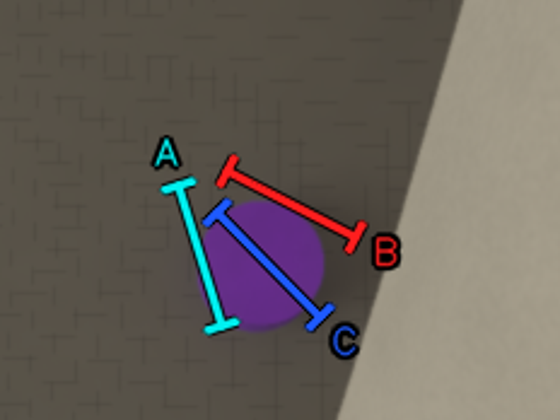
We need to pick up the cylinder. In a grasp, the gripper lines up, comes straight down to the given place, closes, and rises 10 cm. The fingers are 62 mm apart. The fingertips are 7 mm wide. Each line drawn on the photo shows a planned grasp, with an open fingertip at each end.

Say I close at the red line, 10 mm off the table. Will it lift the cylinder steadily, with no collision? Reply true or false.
false
